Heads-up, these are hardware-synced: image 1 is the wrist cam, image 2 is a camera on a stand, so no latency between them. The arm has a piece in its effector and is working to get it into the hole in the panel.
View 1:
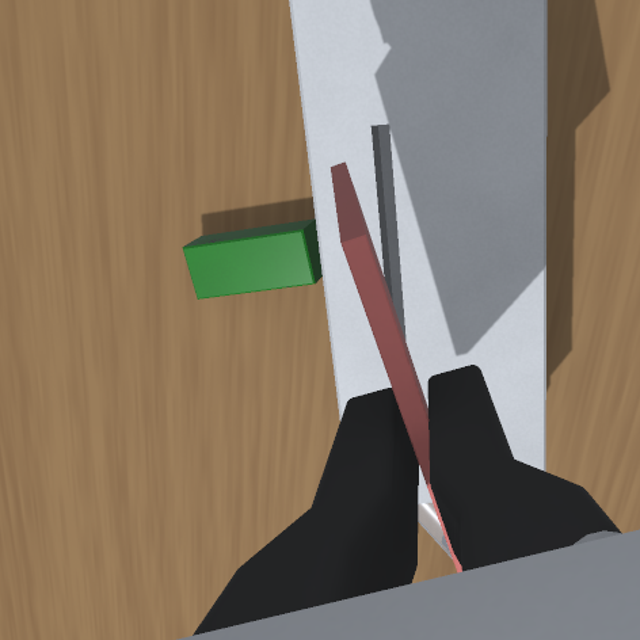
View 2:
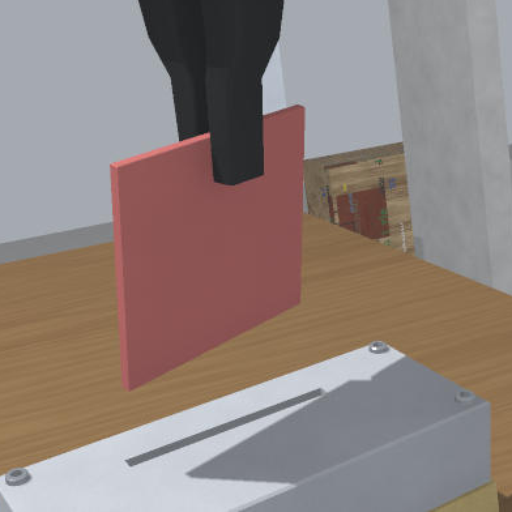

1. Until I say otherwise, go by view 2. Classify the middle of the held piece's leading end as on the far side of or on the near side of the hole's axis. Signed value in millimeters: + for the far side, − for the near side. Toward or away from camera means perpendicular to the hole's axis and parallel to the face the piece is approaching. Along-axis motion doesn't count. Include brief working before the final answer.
View 2: leading end at [217, 342], hole at [231, 424]
View 1: leading end at [390, 319], hole at [392, 271]
Let g be the gap along the axis, d the offset away from view 2's camera, and s the offset to the right in view 2
s ≈ -2.2 mm
In view 2 it looks 23.6 mm out along the axis: 0.86 g + 0.5 d = 23.6
In view 1 it looks 1.1 mm across the axis (right is positive): -0.97 d + 0.26 s = 1.1
Solving: g = 28.4 mm, d = -1.7 mm
Final answer: -1.7
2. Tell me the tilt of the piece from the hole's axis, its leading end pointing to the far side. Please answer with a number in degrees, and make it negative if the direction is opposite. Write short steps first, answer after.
Leading end at [217, 342]
30 mm back along its center line: [216, 251]
If it were straight, that would be at [210, 246]
The difference has a component of 4.3 px to the near side
At about 1.23 px/mm, that's 4.3 / 1.23 = 3.5 mm
Its tail end leans asin(3.5 / 30) = 7° that way, so its leading end points to the far side
Final answer: 7
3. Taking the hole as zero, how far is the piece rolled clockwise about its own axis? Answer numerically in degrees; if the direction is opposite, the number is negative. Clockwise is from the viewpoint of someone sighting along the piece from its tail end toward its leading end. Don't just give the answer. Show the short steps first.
Across its leading end, its midline runs from [125, 390] to [296, 302]
Matched to the hole, that would run from [111, 377] to [312, 311]
So it's rolled about 13° counterclockwise
Final answer: -13
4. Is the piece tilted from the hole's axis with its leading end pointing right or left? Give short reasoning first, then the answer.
Leading end at [217, 342]
30 mm back along its center line: [216, 251]
If it were straight, that would be at [210, 246]
The difference has a component of 6.0 px right
At about 3.55 px/mm, that's 6.0 / 3.55 = 1.7 mm
Its tail end leans asin(1.7 / 30) = 3° that way, so its leading end points left
Final answer: left
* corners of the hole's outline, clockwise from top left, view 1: [371, 125], [389, 124], [410, 397], [394, 398]
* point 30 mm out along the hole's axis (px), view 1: [387, 310]
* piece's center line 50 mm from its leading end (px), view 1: [420, 423]
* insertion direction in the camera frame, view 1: [0.02, -0.41, 0.91]
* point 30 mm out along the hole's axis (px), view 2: [224, 334]
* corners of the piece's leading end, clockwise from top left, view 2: [122, 387], [293, 300], [300, 303], [129, 392]
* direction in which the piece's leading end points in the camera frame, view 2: [-0.02, 0.93, 0.37]
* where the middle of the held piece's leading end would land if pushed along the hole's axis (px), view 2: [224, 428]
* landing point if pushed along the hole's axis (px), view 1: [395, 282]
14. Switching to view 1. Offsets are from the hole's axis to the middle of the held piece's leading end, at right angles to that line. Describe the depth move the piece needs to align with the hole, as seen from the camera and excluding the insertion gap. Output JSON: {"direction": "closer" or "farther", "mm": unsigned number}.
{"direction": "closer", "mm": 2.6}
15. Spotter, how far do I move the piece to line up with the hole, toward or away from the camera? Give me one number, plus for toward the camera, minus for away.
+2.6 mm
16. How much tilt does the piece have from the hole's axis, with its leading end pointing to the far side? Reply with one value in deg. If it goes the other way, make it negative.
1
